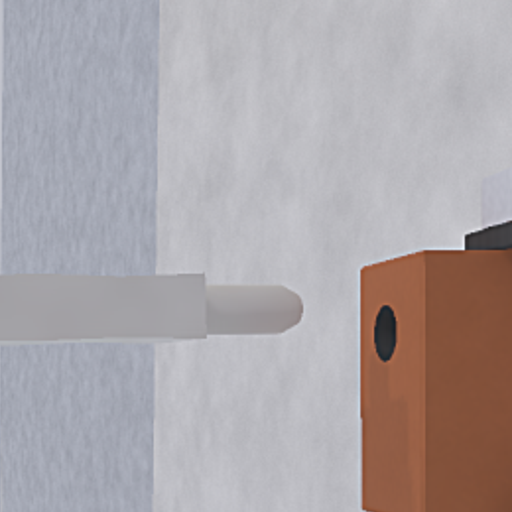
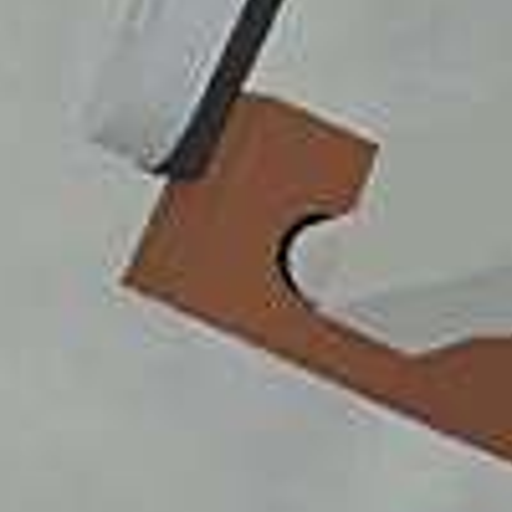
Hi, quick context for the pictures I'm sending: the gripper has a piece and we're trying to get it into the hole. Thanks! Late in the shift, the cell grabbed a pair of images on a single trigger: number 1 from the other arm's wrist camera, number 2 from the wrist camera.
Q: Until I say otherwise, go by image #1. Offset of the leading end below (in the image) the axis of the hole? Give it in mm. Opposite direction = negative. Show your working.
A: Leading end at [294, 309], hole at [385, 333]
Gap along the axis ≈ 8.7 mm
Pushed straight in, it lands at [380, 308]
Its miss has a component of 24.6 px up in the image
Scale that way ≈ 9.99 px/mm
Offset = 24.6 / 9.99 = 2.5 mm
So: -2.5
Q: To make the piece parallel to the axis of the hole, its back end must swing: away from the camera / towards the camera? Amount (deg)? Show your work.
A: If it were straight, the piece would be seen about 72° from end-on
It's seen about 60° from end-on
Its back end leans 72 - 60 = 12° towards the camera, so its leading end points away from the camera
So: Away, 12 degrees
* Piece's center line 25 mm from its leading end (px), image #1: [58, 311]
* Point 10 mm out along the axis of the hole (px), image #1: [284, 333]
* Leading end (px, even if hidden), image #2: [316, 266]
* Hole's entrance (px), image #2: [321, 257]
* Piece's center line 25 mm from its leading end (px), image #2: [494, 217]
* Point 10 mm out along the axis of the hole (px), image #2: [367, 269]
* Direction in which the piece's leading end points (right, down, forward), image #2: [-0.12, 0.19, 0.97]
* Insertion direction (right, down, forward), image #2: [-0.01, 0.01, 1.00]
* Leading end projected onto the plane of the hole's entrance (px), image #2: [278, 256]
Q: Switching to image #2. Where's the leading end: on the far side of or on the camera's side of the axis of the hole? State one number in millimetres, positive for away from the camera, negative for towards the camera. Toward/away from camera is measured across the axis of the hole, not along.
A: -2.7
